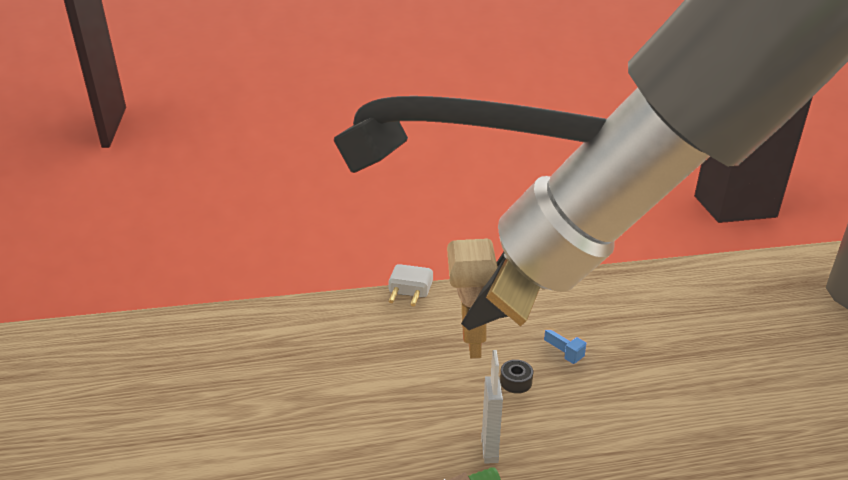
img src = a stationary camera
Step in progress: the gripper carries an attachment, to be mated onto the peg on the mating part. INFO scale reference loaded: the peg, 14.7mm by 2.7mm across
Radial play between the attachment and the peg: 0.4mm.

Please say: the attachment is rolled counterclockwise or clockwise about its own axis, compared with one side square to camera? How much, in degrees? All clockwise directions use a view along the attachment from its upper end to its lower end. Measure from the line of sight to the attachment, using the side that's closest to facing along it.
Counterclockwise, 3°
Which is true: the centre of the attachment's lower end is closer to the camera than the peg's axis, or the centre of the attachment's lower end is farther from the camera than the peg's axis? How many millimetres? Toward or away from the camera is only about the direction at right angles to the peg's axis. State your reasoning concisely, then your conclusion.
Lower end at (474, 349), peg at (495, 357)
Gap along the axis ≈ 1.8 mm
Pushed straight on, it lands at (474, 351)
Its miss has a component of 4.0 px farther from the camera
Scale that way ≈ 1.08 px/mm
Offset = 4.0 / 1.08 = 3.7 mm
=> Farther, 3.7 mm
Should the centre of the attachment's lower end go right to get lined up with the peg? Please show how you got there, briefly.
Lower end at (474, 349), peg at (495, 357)
Gap along the axis ≈ 1.8 mm
Pushed straight on, it lands at (474, 351)
Its miss has a component of 21.3 px left
Scale that way ≈ 1.6 px/mm
Offset = 21.3 / 1.6 = 13.3 mm
=> Yes
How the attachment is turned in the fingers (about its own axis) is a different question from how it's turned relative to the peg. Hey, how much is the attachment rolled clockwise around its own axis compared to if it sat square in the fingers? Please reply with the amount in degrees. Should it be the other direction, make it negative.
-20
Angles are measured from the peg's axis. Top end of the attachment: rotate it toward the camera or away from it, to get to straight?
Toward
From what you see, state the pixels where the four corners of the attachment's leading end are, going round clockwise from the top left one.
(468, 341), (479, 340), (481, 358), (470, 359)
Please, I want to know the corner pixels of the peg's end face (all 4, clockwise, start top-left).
(493, 350), (495, 349), (498, 364), (495, 364)
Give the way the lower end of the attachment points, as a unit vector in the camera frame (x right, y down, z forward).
[0.05, 0.89, 0.45]
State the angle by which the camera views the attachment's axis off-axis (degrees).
55°
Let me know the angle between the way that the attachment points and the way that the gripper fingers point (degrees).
40°
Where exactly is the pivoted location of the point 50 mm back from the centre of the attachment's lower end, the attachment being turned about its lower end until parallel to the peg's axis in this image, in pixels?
(477, 285)
